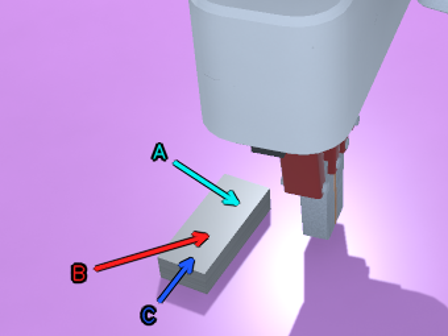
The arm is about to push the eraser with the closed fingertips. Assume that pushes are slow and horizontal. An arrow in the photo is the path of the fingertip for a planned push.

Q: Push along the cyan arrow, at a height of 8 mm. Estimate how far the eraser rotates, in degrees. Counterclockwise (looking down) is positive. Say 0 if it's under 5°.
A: -29
